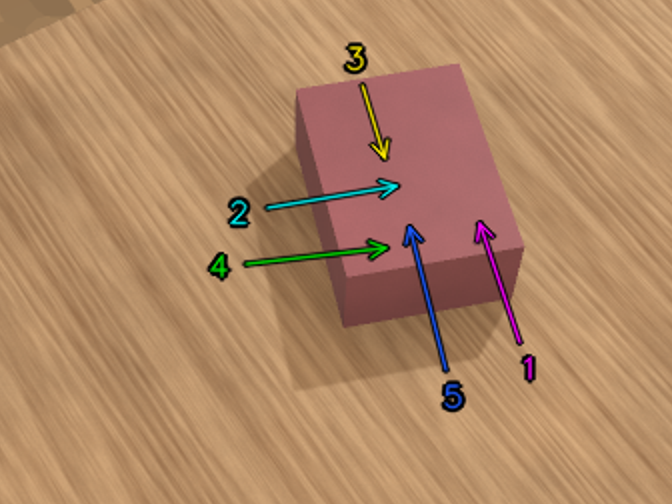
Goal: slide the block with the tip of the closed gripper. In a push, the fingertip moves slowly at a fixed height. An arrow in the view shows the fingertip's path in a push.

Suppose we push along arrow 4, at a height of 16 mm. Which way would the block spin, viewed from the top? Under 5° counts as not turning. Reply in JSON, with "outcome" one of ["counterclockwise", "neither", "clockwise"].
{"outcome": "counterclockwise"}

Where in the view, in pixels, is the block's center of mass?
[402, 192]
